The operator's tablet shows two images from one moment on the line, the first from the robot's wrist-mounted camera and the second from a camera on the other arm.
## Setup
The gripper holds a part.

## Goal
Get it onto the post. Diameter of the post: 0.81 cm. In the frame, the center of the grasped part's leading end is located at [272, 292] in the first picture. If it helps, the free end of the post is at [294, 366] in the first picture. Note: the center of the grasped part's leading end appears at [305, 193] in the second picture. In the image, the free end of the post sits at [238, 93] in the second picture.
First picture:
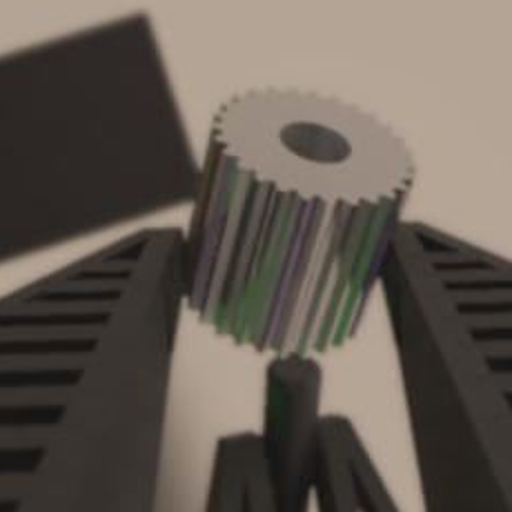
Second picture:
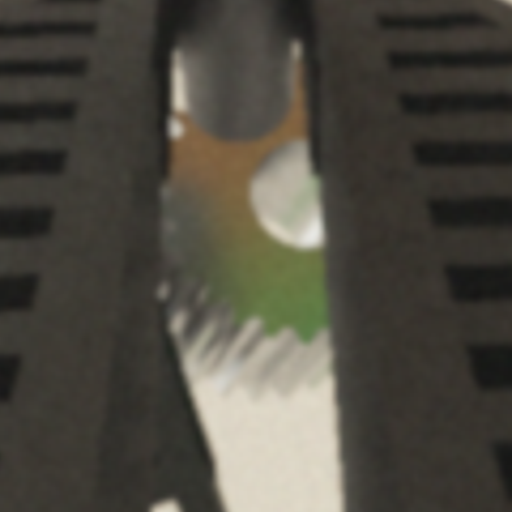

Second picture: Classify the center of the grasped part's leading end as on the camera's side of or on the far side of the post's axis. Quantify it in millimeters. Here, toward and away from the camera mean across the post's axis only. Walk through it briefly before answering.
The second picture: leading end at [305, 193], post at [238, 93]
The first picture: leading end at [272, 292], post at [294, 366]
Let g be the gap along the axis, d the offset away from the second picture's camera, and s the offset to the right in the second picture
s ≈ 5.3 mm
In the second picture it looks 8.0 mm out along the axis: 0.29 g - 0.96 d + 0.05 s = 8.0
In the first picture it looks 9.1 mm out along the axis: 0.73 g + 0.63 d - 0.29 s = 9.1
Solving: g = 17.1 mm, d = -2.9 mm
Final answer: Camera's side, 2.9 mm
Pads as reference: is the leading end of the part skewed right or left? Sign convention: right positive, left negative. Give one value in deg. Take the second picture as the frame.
14
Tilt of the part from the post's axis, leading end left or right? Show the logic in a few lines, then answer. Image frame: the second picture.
Leading end at [305, 193]
20 mm back along its center line: [260, 257]
If it were straight, that would be at [300, 249]
The difference has a component of 39.9 px left
At about 11.49 px/mm, that's 39.9 / 11.49 = 3.5 mm
Its rear end leans asin(3.5 / 20) = 10° that way, so its leading end points right
Final answer: Right
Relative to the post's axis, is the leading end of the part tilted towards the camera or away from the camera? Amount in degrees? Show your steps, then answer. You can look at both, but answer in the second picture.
Leading end at [305, 193]
20 mm back along its center line: [260, 257]
If it were straight, that would be at [300, 249]
The difference has a component of 9.7 px towards the camera
At about 11.26 px/mm, that's 9.7 / 11.26 = 0.9 mm
Its rear end leans asin(0.9 / 20) = 3° that way, so its leading end points away from the camera
Final answer: Away, 3 degrees
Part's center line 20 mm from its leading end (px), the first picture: [309, 162]
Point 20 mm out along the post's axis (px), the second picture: [240, 164]
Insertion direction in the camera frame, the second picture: [0.01, -0.31, -0.95]
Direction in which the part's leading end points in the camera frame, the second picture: [0.18, -0.34, -0.92]
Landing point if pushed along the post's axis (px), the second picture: [310, 134]
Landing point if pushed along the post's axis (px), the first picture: [266, 389]
